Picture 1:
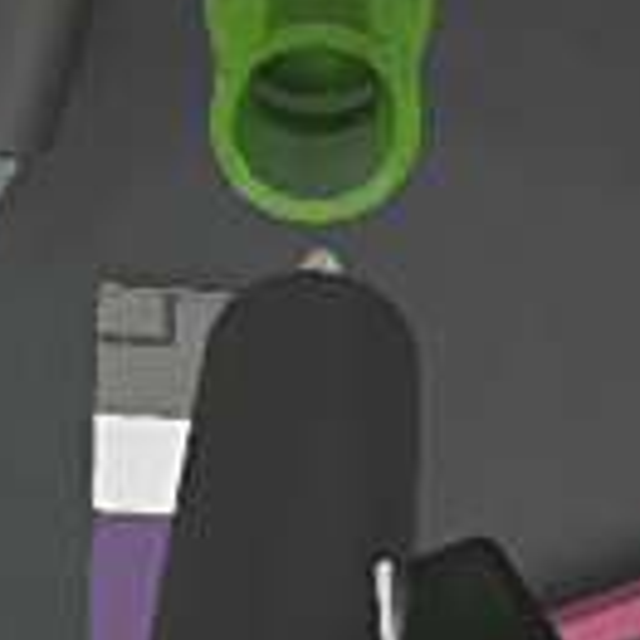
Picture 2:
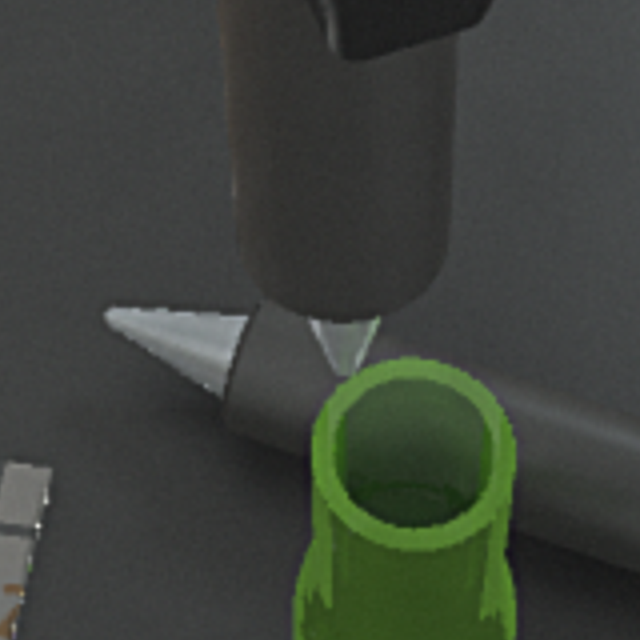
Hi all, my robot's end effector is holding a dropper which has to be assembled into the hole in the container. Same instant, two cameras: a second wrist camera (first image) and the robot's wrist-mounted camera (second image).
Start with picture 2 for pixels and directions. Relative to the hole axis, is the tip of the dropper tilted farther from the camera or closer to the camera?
Closer
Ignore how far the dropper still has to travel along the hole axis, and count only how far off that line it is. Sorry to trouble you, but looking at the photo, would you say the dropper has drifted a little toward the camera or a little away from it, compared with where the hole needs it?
toward
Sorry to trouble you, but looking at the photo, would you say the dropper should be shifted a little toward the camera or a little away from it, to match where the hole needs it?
away
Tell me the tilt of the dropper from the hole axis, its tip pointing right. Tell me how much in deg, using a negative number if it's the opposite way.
1
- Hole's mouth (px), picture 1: (315, 124)
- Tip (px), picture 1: (321, 261)
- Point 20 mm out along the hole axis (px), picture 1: (313, 213)
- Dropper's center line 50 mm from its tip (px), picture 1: (288, 586)
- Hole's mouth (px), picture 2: (413, 450)
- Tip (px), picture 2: (345, 365)
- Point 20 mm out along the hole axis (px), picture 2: (420, 334)
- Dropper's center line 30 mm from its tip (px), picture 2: (341, 144)
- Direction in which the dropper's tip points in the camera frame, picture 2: [0.02, 0.74, 0.67]
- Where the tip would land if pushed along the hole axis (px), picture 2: (345, 454)
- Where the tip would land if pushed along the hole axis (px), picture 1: (322, 189)
